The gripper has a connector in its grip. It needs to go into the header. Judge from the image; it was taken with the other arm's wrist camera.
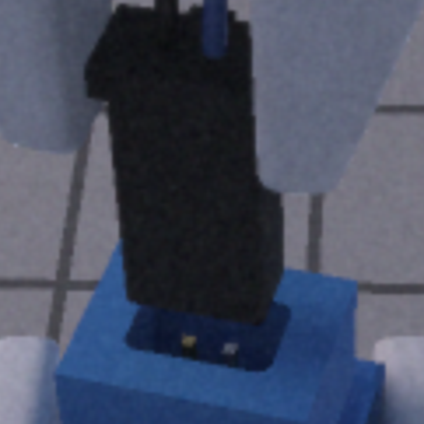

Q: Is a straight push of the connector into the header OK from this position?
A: Yes. It's lined up and straight, so guide it straight in.

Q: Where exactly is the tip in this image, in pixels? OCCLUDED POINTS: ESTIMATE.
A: (206, 287)

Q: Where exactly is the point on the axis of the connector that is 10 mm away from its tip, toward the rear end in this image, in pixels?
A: (197, 150)

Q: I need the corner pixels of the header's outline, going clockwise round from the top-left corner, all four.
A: (151, 279), (294, 305), (268, 374), (120, 346)

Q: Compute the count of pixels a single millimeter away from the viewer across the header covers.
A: 12.4

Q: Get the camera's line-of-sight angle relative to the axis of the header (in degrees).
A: 45°

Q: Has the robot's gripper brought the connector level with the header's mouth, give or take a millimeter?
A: No

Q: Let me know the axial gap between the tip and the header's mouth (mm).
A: 2.9 mm

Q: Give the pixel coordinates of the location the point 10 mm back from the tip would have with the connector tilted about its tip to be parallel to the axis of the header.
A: (198, 150)

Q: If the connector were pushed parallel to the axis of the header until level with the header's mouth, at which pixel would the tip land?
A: (208, 324)

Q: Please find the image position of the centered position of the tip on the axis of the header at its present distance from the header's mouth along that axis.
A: (206, 288)
